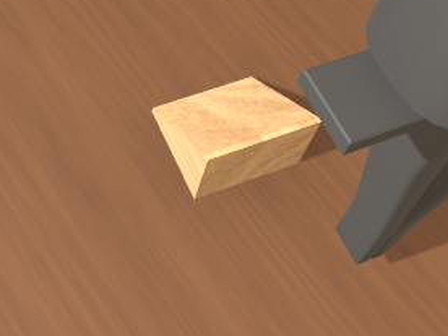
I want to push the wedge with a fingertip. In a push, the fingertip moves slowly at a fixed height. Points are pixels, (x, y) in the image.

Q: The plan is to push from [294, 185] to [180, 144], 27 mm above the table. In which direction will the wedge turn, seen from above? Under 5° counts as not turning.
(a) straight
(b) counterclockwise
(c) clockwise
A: c
